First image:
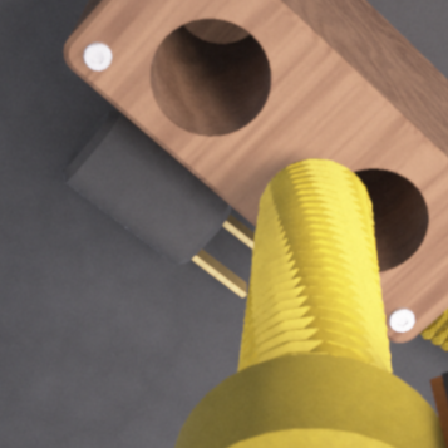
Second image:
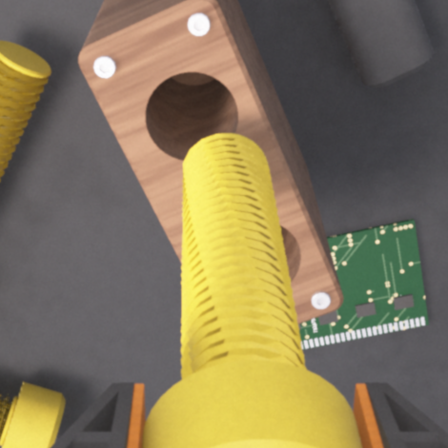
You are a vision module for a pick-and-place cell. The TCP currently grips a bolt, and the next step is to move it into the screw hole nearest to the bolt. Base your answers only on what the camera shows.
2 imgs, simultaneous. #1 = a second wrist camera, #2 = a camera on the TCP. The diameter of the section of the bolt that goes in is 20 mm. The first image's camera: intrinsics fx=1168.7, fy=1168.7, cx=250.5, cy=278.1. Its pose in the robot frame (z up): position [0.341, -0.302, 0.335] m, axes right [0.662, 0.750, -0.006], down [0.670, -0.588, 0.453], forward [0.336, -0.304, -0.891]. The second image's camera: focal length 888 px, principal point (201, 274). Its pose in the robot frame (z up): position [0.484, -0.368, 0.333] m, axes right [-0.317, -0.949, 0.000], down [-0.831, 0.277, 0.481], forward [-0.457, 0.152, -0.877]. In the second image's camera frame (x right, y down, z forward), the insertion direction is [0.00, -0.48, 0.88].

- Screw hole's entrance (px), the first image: (371, 222)
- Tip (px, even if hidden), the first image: (315, 209)
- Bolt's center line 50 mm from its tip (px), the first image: (314, 332)
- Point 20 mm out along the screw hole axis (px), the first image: (381, 270)
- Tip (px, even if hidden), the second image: (225, 171)
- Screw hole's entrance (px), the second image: (191, 117)
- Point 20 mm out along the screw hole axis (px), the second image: (190, 148)
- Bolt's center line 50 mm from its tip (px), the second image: (236, 297)
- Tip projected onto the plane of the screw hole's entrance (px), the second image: (224, 157)
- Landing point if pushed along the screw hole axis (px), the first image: (313, 191)
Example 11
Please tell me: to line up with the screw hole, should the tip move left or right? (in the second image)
Left
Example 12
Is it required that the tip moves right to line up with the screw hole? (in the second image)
No
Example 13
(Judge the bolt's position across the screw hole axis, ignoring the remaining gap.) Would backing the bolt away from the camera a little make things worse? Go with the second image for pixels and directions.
Yes
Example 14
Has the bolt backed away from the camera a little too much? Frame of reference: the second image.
Yes
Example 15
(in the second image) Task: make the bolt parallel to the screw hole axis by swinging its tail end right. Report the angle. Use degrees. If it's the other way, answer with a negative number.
-1
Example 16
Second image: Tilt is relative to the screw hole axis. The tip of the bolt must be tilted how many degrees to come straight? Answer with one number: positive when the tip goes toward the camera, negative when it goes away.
-5°
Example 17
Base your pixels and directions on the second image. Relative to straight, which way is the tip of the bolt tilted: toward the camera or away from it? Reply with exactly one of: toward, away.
toward
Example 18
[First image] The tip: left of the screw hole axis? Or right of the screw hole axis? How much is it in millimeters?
Left, 9.7 mm
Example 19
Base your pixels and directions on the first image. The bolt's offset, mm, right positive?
-9.7 mm
